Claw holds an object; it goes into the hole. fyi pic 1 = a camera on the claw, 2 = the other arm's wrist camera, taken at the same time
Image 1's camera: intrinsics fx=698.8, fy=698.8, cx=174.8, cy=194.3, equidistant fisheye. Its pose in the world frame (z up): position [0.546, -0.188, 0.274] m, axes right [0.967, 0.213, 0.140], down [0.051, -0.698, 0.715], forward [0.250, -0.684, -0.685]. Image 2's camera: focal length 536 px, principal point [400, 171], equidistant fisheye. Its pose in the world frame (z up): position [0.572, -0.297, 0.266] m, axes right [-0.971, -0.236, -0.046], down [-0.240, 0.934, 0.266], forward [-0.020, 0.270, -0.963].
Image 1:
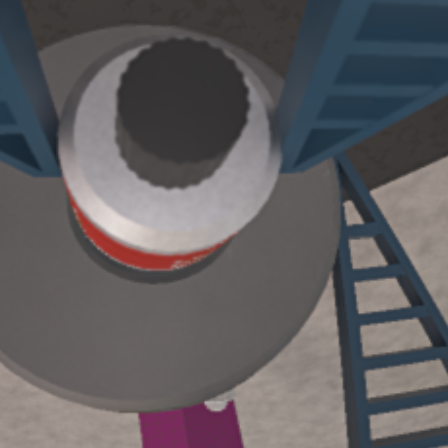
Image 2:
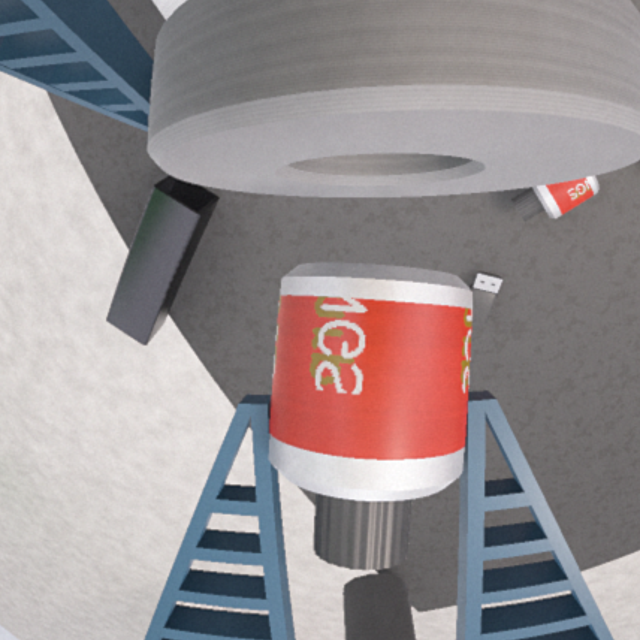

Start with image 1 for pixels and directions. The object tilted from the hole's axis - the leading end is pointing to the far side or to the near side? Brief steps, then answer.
Leading end at [156, 186]
30 mm back along its center line: [173, 130]
If it were straight, that would be at [146, 96]
The difference has a component of 35.4 px to the near side
At about 7.8 px/mm, that's 35.4 / 7.8 = 4.5 mm
Its tail end leans asin(4.5 / 30) = 9° that way, so its leading end points to the far side
Answer: Far side
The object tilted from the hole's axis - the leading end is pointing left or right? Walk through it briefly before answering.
Leading end at [156, 186]
30 mm back along its center line: [173, 130]
If it were straight, that would be at [146, 96]
The difference has a component of 23.0 px right
At about 8.72 px/mm, that's 23.0 / 8.72 = 2.6 mm
Its tail end leans asin(2.6 / 30) = 5° that way, so its leading end points left
Answer: Left
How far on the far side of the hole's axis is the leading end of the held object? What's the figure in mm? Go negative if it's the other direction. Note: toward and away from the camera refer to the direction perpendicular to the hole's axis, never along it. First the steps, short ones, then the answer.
Image 1: leading end at [156, 186], hole at [154, 197]
Image 2: leading end at [378, 274], hole at [380, 172]
Let g be the gap along the axis, d the offset away from image 1's camera, and s the offset to the right in image 1
s ≈ 0.5 mm
In image 1 it looks 1.7 mm out along the axis: 0.33 g + 0.94 d - 0.01 s = 1.7
In image 2 it looks 14.3 mm out along the axis: 0.99 g + 0.15 d + 0.01 s = 14.3
Solving: g = 15.0 mm, d = -3.4 mm
Answer: -3.4
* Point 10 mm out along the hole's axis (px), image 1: [152, 177]
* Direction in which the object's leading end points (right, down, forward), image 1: [-0.09, 0.20, 0.98]
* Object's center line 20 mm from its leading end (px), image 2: [368, 415]
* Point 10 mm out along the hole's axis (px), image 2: [382, 239]
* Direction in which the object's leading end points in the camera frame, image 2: [0.06, -0.95, 0.29]
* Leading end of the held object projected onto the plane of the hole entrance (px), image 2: [375, 169]
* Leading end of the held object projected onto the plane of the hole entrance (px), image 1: [159, 215]
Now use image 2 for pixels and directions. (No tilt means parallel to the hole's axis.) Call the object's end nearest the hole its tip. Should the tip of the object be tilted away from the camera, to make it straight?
No
